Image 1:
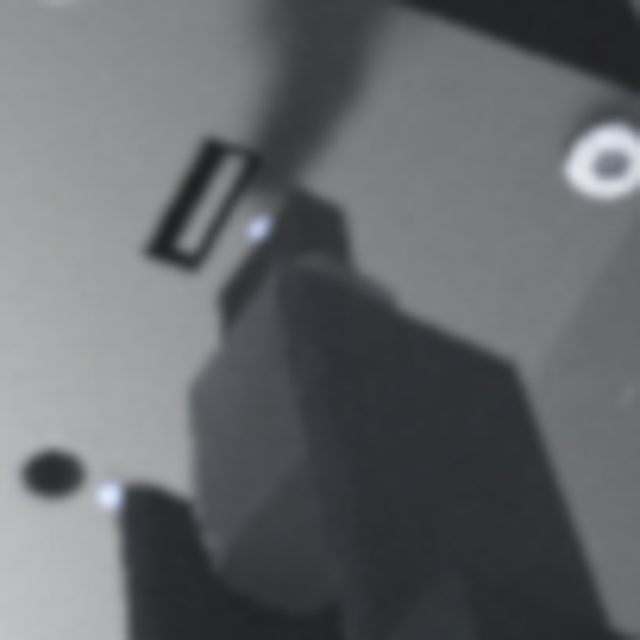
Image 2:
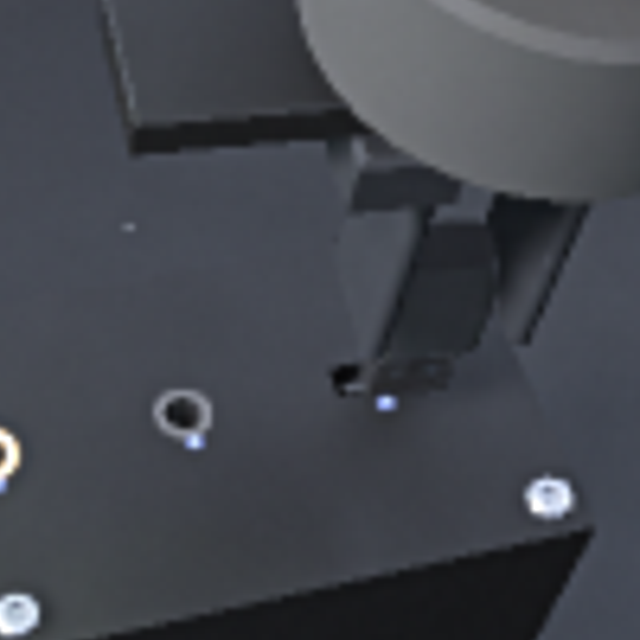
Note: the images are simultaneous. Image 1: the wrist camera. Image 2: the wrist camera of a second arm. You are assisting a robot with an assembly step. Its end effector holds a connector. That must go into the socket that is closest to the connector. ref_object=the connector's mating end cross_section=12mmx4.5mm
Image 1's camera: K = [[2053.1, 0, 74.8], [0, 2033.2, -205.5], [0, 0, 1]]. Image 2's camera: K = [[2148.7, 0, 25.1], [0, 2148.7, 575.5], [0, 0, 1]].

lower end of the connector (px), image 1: [280, 251]
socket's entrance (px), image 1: [201, 206]
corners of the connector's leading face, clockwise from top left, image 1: [297, 182], [346, 207], [263, 317], [214, 293]
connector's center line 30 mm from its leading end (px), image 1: [316, 528]
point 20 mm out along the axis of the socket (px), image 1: [225, 370]
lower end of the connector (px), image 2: [402, 383]
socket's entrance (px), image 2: [373, 374]
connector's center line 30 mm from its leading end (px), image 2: [443, 247]
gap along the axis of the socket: 5 mm
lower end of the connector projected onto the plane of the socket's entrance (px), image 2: [395, 402]
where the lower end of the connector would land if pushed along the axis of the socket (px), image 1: [272, 213]
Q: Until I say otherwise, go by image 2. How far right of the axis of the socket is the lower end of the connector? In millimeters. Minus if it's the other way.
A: 4
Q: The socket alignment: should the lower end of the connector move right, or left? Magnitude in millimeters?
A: left, 4 mm
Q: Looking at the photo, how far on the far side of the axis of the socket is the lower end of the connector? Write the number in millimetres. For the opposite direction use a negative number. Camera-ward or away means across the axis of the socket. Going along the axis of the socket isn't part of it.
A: -4
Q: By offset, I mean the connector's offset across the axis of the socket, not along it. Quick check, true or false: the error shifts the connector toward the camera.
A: True
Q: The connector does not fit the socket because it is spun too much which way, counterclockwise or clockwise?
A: clockwise
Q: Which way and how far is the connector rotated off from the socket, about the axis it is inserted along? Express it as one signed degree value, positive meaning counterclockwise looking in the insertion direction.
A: -6°
